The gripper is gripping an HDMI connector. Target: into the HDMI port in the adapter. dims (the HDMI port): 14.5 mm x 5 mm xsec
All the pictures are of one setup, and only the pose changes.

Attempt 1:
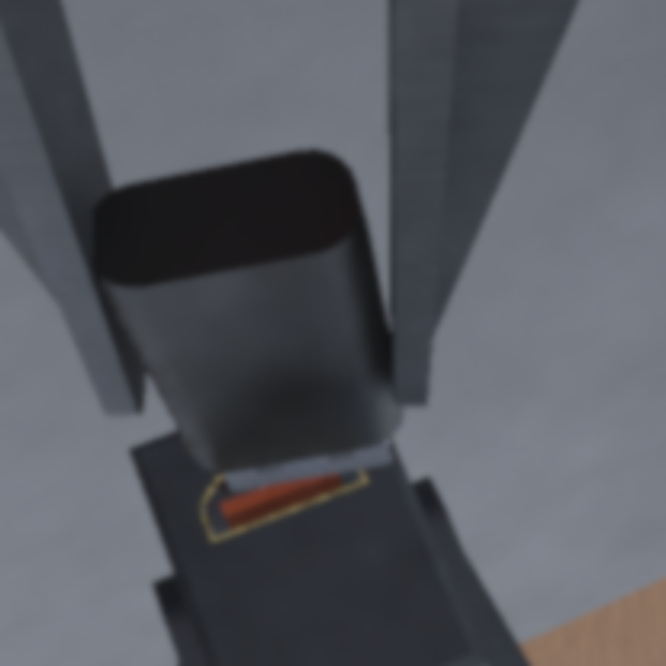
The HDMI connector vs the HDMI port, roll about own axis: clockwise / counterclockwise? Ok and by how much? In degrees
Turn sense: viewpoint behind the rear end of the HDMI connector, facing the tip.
clockwise, 12.4°
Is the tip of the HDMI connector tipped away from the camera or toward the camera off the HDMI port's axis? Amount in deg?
away, 0.3°
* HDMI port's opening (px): (278, 485)
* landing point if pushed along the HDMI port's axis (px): (314, 482)
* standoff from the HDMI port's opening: 7.4 mm

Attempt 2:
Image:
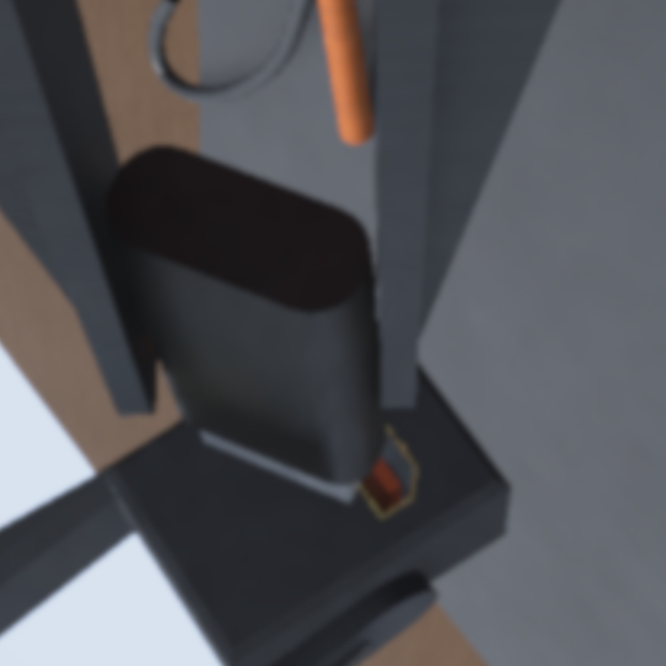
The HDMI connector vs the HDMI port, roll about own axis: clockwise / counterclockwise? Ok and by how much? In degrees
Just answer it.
counterclockwise, 32.4°
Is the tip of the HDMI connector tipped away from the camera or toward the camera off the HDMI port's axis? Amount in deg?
away, 2.3°
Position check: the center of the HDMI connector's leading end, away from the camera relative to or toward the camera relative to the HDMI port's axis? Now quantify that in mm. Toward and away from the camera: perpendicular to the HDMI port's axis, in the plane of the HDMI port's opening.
toward, 4.4 mm
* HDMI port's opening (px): (361, 440)
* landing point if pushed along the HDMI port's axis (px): (297, 494)
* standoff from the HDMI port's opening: 12.0 mm

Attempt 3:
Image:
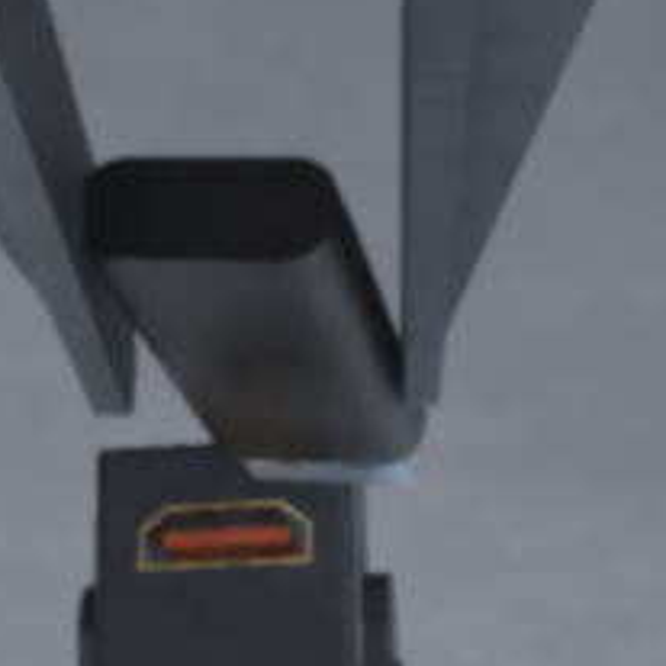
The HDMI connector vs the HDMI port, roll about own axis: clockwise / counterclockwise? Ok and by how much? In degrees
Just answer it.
clockwise, 8.2°
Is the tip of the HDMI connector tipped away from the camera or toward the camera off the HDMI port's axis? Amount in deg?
toward, 2.1°
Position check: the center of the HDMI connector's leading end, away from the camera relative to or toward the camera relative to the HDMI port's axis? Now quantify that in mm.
away, 2.0 mm
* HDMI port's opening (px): (224, 534)
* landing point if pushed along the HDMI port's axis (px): (340, 467)
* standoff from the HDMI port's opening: 2.1 mm

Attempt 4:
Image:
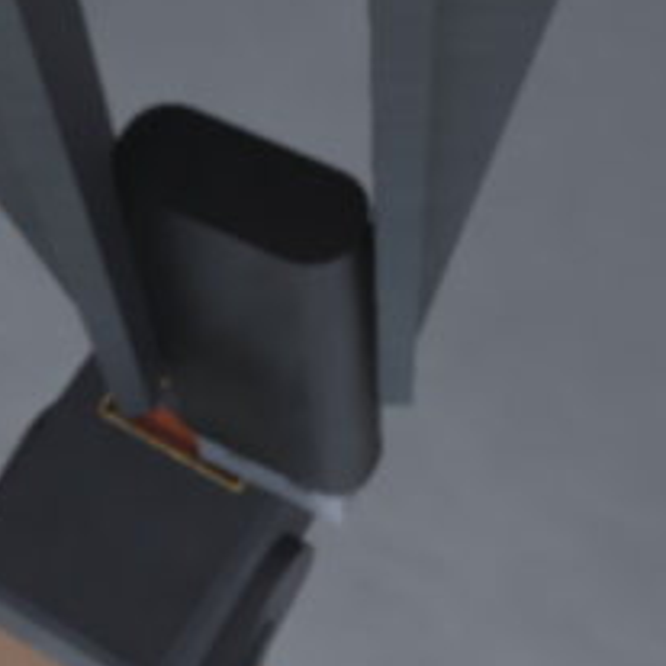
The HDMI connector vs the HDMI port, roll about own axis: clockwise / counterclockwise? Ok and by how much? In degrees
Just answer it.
counterclockwise, 3.1°
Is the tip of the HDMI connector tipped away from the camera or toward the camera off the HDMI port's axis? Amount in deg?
toward, 3.1°
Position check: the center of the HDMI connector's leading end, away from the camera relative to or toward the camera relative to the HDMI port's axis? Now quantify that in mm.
toward, 7.1 mm
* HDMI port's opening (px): (184, 425)
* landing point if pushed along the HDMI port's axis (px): (285, 480)
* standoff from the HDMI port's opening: 2.3 mm

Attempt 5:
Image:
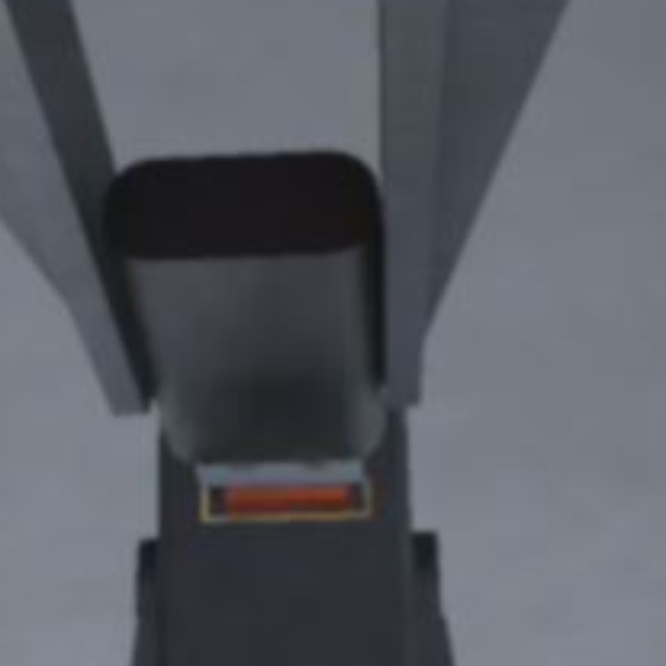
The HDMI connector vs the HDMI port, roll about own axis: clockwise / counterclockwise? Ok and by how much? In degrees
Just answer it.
0.0°
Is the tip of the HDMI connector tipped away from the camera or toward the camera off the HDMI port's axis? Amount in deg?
0.0°
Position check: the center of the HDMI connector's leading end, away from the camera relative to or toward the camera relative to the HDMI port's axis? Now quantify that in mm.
0.0 mm
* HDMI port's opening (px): (285, 489)
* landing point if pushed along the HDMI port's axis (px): (285, 489)
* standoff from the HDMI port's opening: 7.4 mm

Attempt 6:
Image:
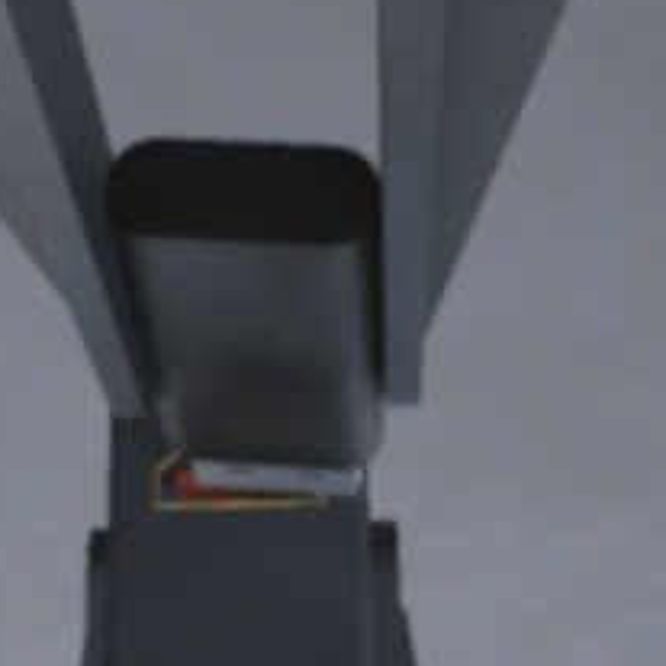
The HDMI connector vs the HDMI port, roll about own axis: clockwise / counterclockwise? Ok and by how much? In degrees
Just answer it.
clockwise, 6.0°
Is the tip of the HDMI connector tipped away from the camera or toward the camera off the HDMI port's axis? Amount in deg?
toward, 1.4°
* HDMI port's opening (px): (239, 475)
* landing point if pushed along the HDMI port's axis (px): (281, 474)
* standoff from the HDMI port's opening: 1.7 mm

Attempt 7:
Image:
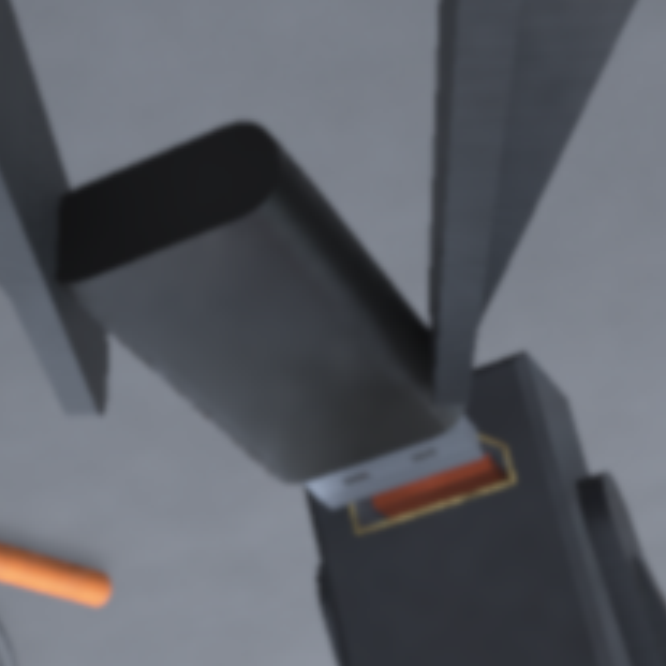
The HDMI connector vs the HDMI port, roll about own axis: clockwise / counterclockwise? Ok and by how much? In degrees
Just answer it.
counterclockwise, 0.5°
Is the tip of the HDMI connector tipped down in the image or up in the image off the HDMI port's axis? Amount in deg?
down, 6.4°
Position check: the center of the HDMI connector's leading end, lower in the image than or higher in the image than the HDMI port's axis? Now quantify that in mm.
0.0 mm
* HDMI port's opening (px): (427, 479)
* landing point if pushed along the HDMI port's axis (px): (425, 480)
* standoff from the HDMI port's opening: 6.3 mm

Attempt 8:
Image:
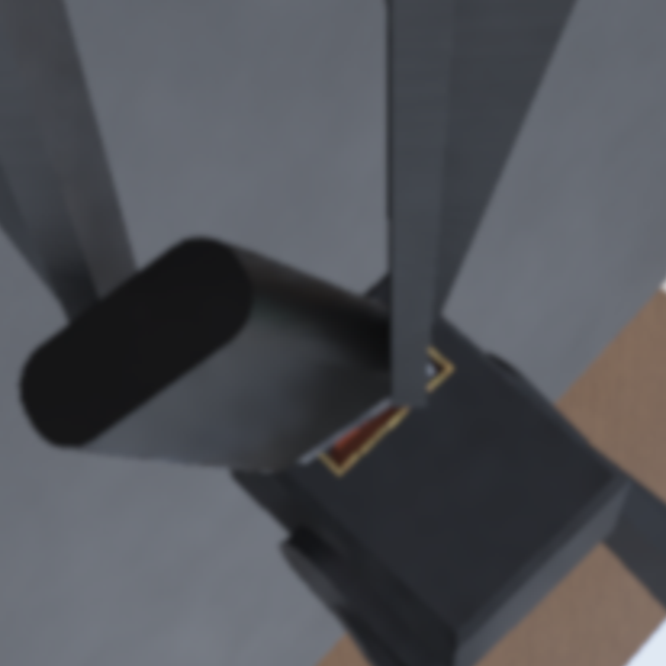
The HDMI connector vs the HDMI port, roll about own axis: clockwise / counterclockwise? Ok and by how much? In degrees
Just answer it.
clockwise, 15.5°
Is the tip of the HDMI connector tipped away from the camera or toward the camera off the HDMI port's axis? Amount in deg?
away, 17.4°
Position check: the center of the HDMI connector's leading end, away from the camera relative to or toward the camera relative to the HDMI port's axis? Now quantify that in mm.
toward, 4.8 mm
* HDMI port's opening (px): (375, 401)
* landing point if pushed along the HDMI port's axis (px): (359, 449)
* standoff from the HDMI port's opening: 12.9 mm
